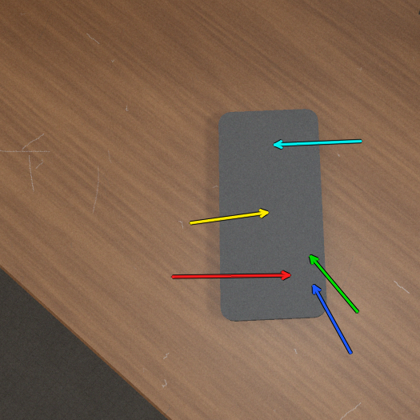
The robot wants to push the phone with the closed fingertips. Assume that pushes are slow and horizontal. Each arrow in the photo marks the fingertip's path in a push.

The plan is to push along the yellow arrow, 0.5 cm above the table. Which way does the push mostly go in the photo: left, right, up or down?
right

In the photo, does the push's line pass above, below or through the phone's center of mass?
Through it

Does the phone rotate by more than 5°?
No.
